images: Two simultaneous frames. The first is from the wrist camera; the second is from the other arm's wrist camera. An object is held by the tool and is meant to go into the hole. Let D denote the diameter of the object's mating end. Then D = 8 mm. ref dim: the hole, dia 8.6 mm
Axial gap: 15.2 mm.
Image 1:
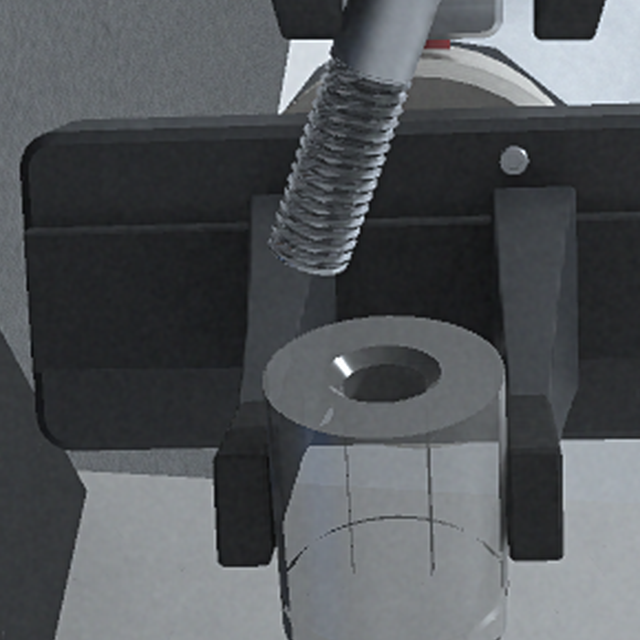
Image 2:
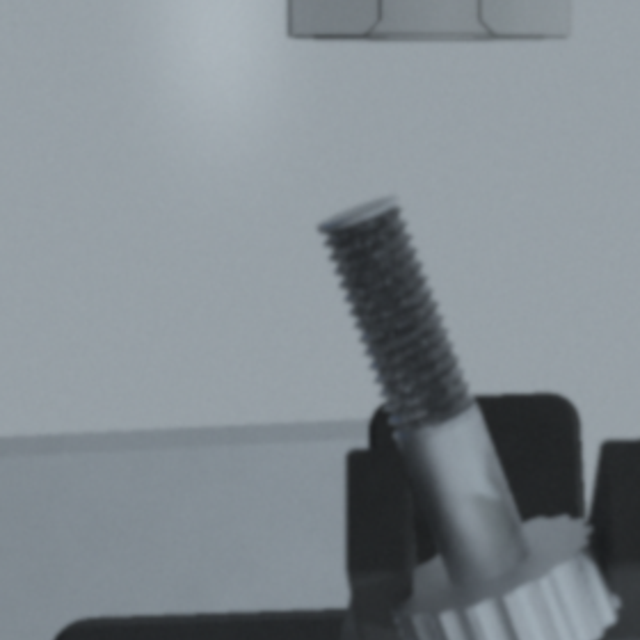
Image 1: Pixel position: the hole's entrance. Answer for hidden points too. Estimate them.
[383, 373]
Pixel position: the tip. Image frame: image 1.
[307, 255]
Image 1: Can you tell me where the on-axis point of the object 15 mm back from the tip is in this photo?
[355, 112]
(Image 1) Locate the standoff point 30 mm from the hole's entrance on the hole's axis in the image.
[369, 90]
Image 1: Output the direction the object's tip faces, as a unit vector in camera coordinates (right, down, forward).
[-0.31, 0.86, 0.40]
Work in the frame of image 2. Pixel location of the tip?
[356, 210]
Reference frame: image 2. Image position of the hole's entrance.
[429, 36]
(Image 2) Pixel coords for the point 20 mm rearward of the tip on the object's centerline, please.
[436, 421]
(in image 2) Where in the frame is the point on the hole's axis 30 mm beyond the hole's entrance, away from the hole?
[429, 386]
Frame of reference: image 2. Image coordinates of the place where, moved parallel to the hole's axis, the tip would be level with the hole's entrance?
[355, 35]
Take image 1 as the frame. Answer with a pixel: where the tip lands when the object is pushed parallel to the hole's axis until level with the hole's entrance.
[316, 395]
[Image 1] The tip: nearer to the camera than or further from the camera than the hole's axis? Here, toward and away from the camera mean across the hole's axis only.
Nearer
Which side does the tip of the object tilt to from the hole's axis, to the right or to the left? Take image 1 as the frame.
Left
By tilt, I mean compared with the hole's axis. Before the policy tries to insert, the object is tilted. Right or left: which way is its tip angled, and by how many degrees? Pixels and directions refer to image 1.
Left, 20 degrees
